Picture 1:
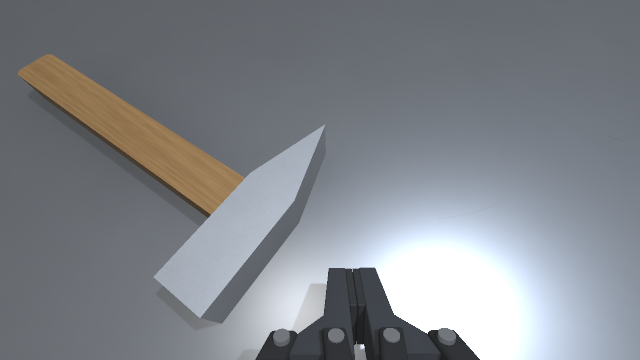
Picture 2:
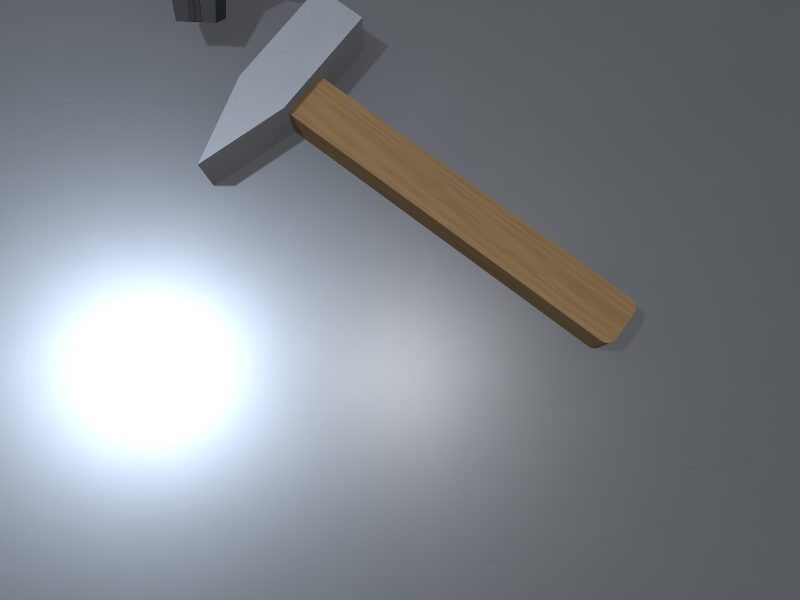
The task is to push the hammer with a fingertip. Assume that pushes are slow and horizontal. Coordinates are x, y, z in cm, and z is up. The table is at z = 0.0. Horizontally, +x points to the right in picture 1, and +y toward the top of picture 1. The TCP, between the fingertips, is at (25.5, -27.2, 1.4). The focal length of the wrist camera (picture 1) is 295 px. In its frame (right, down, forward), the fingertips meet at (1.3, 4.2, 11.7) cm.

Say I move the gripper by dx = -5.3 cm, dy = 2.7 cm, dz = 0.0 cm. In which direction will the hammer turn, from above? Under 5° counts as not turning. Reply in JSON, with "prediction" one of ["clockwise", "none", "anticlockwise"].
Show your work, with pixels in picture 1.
The push goes from (351, 286) to (230, 224).
In picture 1, it goes mostly left.
The center of mass is at (237, 213).
The push's line passes below the center of mass.
Pushing left, below the center of mass, turns it clockwise.
Answer: {"prediction": "clockwise"}
